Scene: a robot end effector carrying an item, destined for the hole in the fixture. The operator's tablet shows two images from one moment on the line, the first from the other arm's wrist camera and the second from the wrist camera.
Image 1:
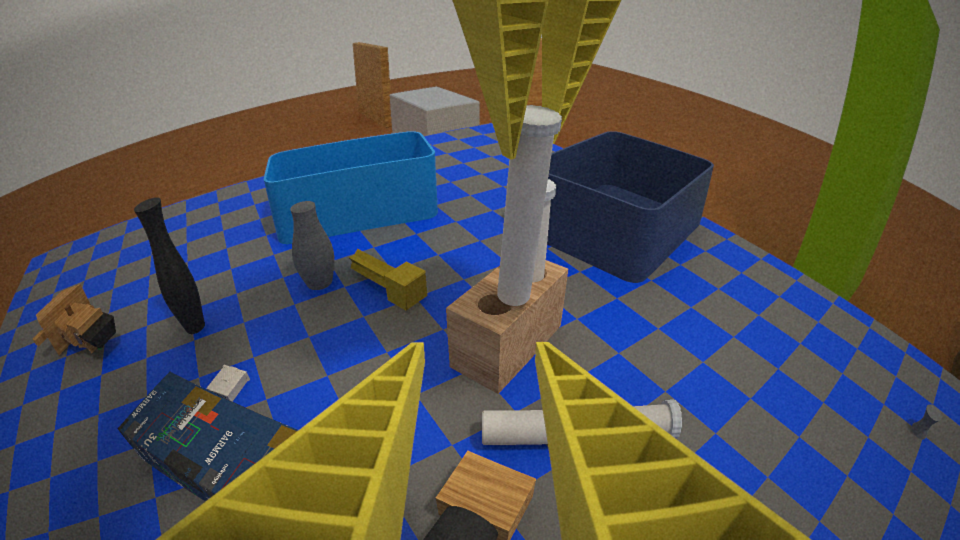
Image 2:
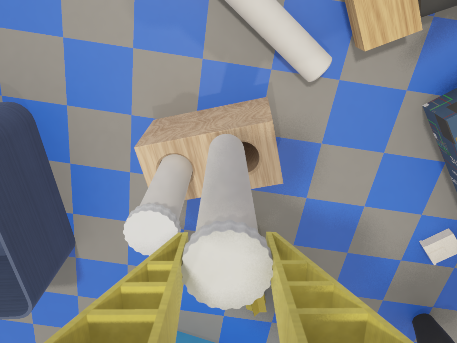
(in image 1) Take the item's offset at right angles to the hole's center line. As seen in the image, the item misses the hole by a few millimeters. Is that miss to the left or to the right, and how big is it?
To the right, 11.4 mm
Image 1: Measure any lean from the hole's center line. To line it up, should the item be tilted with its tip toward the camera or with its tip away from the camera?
Tilt it 7° with its tip toward the camera.
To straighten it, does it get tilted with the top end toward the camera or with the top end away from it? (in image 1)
Top away
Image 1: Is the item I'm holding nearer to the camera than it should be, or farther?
It's farther than it should be.
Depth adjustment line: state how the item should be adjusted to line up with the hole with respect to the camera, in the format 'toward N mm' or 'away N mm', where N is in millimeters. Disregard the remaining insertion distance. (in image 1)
toward 1.0 mm
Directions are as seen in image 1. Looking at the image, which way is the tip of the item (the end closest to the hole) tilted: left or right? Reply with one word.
left
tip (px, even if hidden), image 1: (513, 295)
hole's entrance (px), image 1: (494, 302)
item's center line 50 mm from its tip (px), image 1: (521, 229)
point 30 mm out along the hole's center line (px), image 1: (495, 262)
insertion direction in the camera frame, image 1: [0.00, 0.82, 0.57]
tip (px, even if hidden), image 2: (226, 150)
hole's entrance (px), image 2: (241, 158)
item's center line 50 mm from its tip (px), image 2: (226, 182)
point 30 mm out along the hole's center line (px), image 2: (241, 182)
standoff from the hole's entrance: 5.6 mm
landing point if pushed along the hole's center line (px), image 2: (226, 147)
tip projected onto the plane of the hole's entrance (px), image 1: (513, 302)
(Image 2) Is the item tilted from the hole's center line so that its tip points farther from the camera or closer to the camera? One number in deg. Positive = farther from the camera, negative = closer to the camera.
7
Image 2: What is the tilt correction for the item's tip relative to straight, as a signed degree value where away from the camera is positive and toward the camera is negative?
-7°
